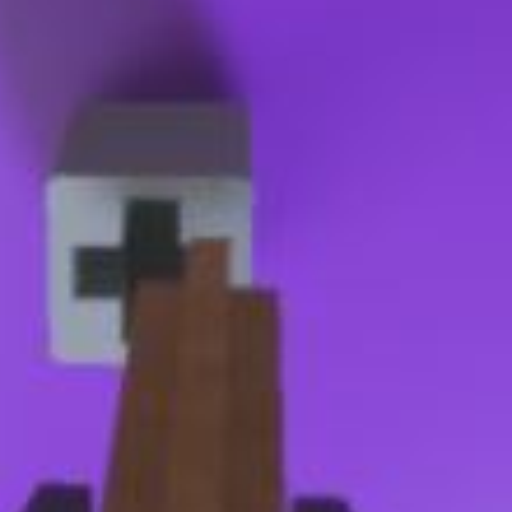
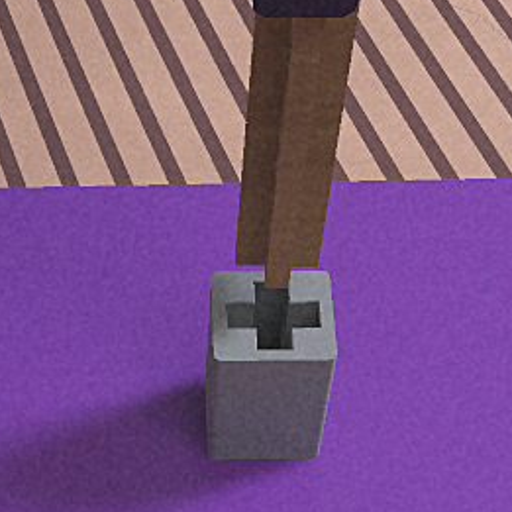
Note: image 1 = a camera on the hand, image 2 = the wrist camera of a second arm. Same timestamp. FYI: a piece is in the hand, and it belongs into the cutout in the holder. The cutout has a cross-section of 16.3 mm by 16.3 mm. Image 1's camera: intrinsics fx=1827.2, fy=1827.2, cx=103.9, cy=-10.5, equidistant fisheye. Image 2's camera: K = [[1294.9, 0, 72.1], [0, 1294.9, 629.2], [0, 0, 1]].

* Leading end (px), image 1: (207, 303)
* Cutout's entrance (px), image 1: (149, 272)
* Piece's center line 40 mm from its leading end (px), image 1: (194, 490)
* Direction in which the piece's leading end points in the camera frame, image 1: [0.08, -0.22, 0.97]
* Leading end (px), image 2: (276, 257)
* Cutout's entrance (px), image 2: (272, 314)
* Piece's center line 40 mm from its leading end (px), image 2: (300, 56)
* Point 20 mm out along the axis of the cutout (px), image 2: (283, 227)
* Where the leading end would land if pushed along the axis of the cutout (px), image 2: (272, 289)
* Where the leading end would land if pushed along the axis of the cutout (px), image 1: (209, 276)
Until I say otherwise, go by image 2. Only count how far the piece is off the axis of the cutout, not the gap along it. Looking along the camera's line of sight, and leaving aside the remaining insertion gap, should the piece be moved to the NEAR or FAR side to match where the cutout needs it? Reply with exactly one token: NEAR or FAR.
NEAR
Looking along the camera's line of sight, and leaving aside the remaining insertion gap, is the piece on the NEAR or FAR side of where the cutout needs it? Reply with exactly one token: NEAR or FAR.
FAR
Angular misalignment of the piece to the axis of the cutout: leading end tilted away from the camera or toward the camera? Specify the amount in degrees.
0°
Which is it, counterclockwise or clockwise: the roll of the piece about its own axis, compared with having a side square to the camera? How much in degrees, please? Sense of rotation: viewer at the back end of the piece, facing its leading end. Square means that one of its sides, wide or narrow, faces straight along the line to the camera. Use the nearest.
Counterclockwise, 5°
